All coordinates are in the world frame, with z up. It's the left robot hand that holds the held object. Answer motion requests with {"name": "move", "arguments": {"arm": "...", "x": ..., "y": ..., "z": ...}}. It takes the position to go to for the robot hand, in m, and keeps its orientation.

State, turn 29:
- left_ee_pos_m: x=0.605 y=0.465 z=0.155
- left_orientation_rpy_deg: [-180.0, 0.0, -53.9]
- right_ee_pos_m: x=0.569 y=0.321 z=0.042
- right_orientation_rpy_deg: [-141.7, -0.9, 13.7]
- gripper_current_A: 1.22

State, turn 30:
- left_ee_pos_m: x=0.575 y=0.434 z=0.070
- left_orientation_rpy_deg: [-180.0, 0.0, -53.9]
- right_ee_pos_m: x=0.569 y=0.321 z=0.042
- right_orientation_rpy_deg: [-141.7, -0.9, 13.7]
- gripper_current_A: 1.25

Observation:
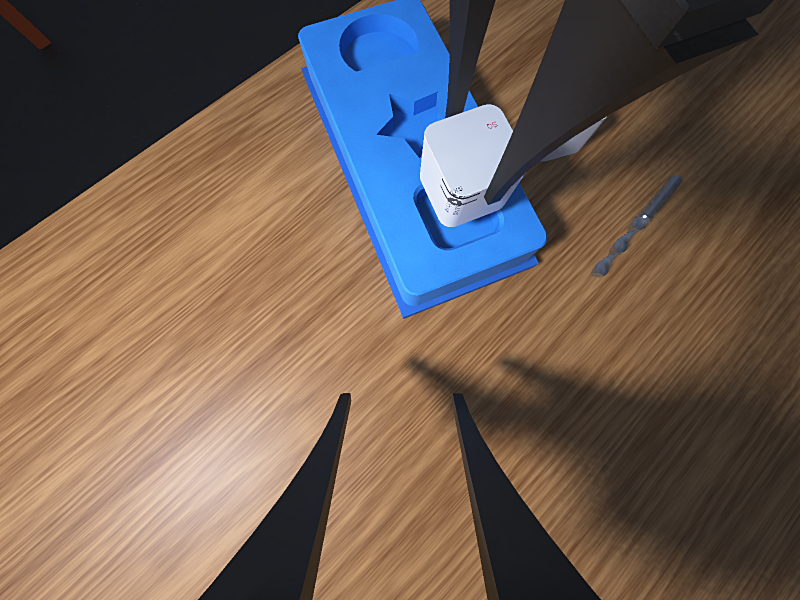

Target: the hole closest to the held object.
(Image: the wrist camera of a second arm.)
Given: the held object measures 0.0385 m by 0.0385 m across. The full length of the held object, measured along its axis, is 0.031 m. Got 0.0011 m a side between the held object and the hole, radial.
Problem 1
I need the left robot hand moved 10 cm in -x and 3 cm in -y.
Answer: {"name": "move", "arguments": {"arm": "left", "x": 0.475, "y": 0.404, "z": 0.070}}
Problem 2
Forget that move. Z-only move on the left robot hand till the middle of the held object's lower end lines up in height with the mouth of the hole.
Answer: {"name": "move", "arguments": {"arm": "left", "x": 0.575, "y": 0.434, "z": 0.059}}
